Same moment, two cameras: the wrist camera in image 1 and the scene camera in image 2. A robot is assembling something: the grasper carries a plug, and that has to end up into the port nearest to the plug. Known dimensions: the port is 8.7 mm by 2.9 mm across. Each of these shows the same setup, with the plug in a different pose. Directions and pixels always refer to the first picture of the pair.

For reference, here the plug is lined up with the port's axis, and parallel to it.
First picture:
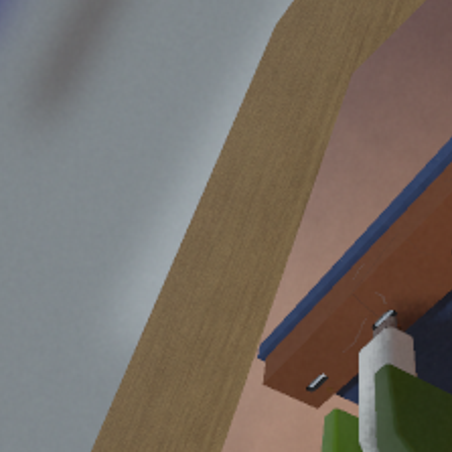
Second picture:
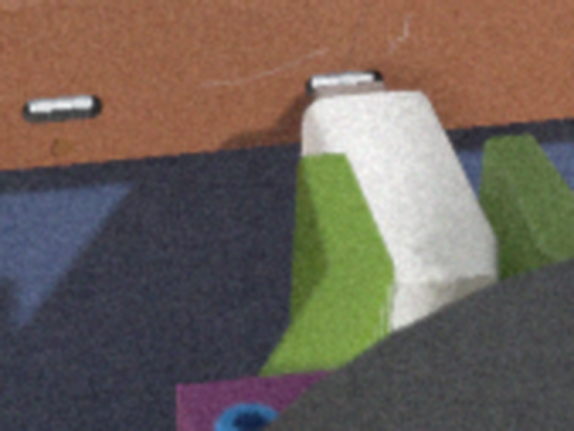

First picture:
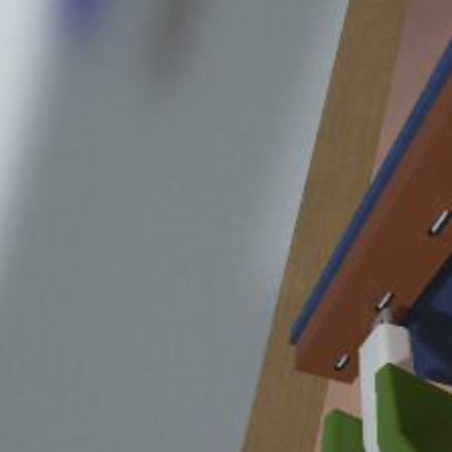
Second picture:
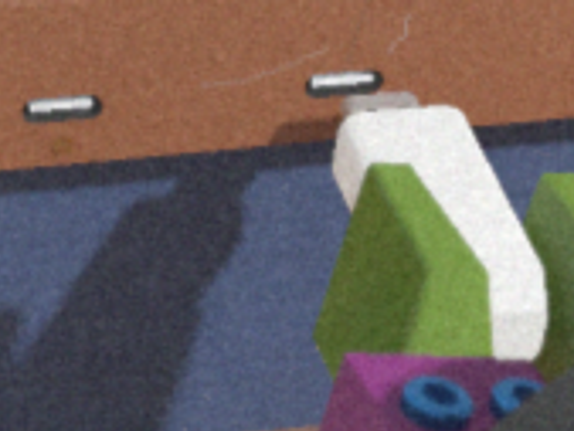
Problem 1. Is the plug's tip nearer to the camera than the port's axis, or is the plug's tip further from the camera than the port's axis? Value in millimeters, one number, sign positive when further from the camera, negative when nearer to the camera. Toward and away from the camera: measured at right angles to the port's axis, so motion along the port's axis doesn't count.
-2
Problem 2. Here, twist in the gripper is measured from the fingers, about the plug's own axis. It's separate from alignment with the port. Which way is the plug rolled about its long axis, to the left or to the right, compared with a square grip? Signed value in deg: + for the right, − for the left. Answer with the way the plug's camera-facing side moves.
-11.4
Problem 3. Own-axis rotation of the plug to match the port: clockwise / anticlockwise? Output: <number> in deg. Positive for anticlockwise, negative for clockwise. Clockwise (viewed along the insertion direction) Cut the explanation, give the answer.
3.2
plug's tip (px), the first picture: (382, 317)
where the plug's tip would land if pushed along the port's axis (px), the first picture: (382, 297)
